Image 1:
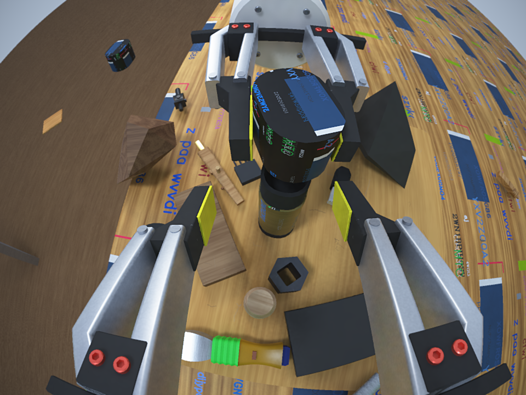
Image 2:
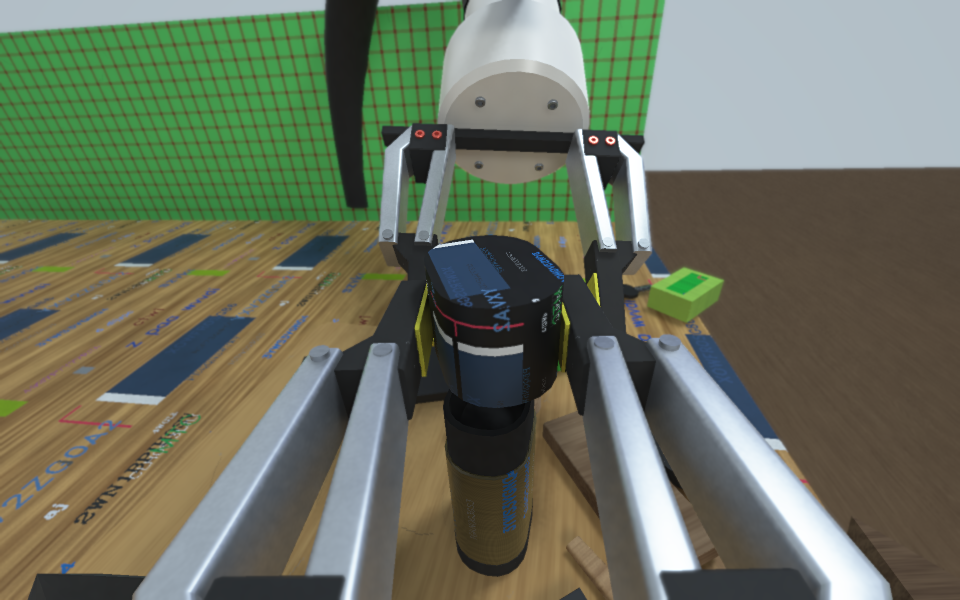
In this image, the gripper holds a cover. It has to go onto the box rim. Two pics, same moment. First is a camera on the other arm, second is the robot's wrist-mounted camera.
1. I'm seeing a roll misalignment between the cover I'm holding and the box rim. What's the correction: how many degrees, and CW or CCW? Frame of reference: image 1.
32° CW

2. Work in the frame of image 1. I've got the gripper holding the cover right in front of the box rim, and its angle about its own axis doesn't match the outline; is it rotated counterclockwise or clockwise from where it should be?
It's rotated 32° counterclockwise from where it should be.

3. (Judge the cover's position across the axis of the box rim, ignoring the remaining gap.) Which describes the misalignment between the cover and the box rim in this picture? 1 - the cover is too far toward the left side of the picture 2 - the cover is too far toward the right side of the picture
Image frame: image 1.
1

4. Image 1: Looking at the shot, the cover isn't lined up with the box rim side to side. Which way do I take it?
Right

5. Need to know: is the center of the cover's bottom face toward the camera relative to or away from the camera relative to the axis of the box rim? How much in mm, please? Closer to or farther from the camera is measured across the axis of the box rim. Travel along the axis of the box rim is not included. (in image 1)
2.1 mm away

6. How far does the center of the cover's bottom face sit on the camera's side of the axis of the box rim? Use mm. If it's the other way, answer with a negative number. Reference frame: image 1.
-2.1

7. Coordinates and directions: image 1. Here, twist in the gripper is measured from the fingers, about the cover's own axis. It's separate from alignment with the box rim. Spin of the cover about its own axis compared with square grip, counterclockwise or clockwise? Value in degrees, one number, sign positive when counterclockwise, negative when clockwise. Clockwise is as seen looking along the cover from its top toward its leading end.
17
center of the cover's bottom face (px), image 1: (289, 144)
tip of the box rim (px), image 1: (288, 165)
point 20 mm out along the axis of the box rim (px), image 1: (292, 144)
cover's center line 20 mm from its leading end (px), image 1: (294, 118)
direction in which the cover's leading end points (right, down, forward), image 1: [-0.04, 0.42, 0.91]
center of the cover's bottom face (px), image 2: (492, 354)
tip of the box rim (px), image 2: (490, 389)
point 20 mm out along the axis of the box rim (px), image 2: (489, 343)
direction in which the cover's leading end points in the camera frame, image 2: [0.04, 0.86, 0.51]
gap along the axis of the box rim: 17.2 mm
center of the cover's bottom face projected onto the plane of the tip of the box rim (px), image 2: (494, 394)
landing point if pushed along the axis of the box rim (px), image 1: (286, 161)
